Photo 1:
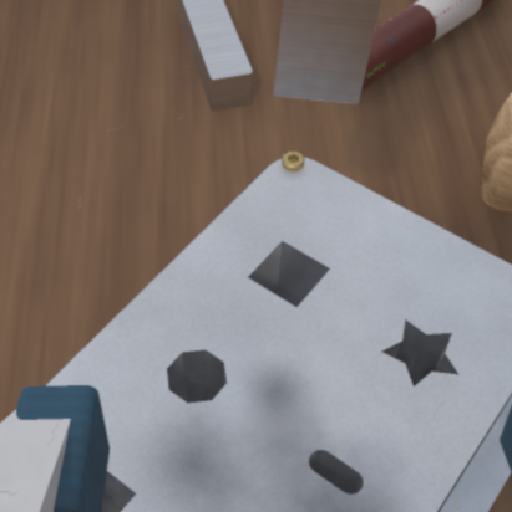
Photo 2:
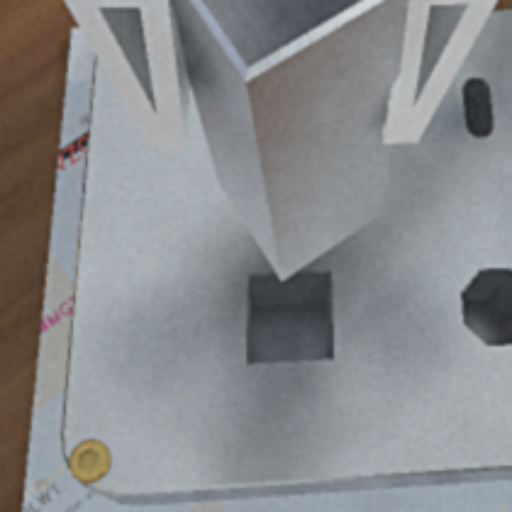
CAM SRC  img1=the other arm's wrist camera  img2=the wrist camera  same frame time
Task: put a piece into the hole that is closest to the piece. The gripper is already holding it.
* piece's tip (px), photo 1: (316, 75)
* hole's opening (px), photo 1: (289, 273)
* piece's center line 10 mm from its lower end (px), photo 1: (324, 29)
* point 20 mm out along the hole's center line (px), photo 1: (294, 224)
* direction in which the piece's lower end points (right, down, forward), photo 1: [-0.04, 0.57, 0.82]
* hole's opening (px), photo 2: (289, 316)
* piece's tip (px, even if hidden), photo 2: (300, 199)
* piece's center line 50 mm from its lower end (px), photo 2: (285, 30)
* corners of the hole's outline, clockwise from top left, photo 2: (246, 274), (331, 271), (334, 359), (245, 364)
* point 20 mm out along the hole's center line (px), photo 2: (290, 291)
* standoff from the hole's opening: 66 mm
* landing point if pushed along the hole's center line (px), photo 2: (294, 308)
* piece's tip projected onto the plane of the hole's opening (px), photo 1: (291, 277)
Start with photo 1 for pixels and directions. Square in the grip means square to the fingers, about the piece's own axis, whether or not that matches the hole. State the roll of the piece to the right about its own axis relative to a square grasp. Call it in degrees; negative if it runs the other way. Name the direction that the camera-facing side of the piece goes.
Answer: 32
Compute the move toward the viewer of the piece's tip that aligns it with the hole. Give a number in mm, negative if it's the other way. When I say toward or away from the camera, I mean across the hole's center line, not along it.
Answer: -1
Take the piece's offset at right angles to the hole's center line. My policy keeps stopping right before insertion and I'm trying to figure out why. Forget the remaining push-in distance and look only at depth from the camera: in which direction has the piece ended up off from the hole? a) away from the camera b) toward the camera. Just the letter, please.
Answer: b
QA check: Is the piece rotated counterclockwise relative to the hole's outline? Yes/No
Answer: Yes
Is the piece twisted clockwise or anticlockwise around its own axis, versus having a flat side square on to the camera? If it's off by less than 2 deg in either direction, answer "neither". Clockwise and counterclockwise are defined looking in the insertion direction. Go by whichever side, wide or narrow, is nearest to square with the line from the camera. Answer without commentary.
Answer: anticlockwise
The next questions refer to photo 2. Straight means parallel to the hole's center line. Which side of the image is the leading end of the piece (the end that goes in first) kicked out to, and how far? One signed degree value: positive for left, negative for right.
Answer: -3°
